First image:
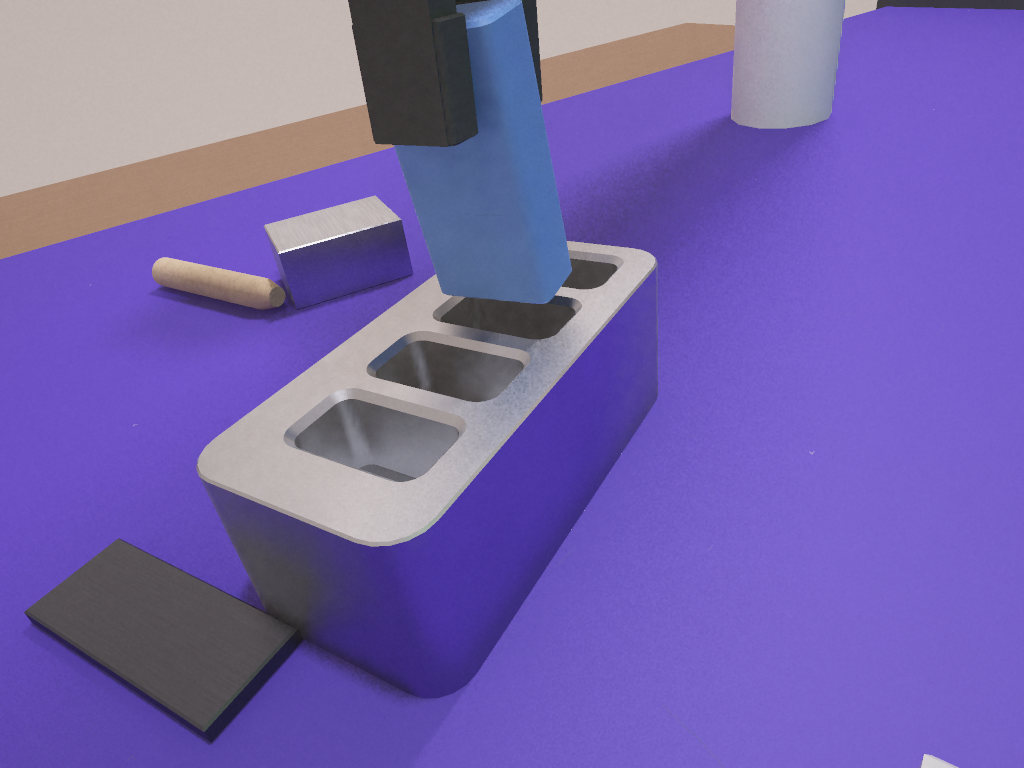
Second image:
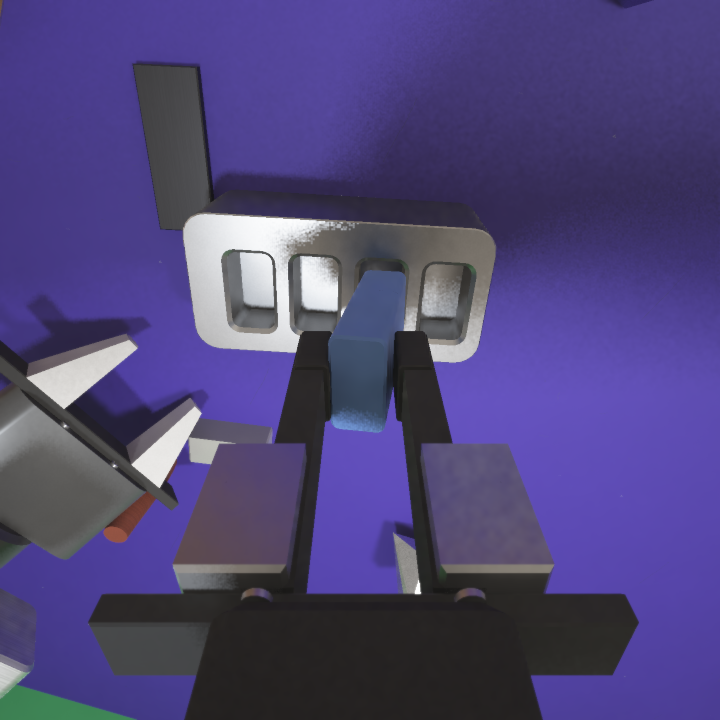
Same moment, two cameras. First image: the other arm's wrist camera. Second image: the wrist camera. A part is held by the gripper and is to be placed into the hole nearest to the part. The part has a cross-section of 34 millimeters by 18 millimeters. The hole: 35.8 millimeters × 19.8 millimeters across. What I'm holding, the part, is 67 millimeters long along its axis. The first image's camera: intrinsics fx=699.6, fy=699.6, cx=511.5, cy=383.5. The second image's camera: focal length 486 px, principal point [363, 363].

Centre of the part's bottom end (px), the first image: [506, 282]
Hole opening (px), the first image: [506, 309]
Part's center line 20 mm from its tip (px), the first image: [489, 216]
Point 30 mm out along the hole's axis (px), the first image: [491, 205]
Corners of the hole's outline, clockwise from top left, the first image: [433, 316], [471, 285], [580, 302], [546, 338]
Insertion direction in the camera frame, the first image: [0.12, 0.82, 0.56]
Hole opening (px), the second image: [379, 301]
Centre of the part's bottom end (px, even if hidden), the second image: [383, 308]
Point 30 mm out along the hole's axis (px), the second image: [379, 331]
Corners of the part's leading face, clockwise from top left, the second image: [365, 271], [404, 273], [401, 343], [365, 341]
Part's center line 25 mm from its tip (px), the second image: [375, 332]
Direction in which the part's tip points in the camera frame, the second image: [0.16, -0.46, 0.87]
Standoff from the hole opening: 7.4 mm
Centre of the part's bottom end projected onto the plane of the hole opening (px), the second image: [383, 301]
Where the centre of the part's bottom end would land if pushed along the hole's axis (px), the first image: [509, 306]

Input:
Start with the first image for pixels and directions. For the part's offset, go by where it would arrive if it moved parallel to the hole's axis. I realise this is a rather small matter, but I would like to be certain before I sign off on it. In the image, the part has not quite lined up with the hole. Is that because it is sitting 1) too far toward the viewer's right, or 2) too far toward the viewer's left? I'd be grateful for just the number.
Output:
1

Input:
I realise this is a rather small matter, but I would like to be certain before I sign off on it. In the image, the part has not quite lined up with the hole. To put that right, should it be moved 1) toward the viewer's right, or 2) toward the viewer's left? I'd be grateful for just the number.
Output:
2

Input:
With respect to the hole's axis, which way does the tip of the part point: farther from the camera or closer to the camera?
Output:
Farther

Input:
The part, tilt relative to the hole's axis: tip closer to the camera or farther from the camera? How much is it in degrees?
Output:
5 deg farther

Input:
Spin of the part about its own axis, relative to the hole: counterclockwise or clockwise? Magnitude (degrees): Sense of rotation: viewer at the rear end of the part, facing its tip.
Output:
3 deg counterclockwise

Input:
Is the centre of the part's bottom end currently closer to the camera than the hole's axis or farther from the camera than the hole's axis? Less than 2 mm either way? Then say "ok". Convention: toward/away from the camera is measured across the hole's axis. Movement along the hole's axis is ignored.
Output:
ok

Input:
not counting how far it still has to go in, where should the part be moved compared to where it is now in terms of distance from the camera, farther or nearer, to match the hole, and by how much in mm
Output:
nearer, 1.4 mm

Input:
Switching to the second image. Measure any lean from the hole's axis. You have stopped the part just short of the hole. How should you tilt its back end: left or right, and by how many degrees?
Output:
Right, 7°
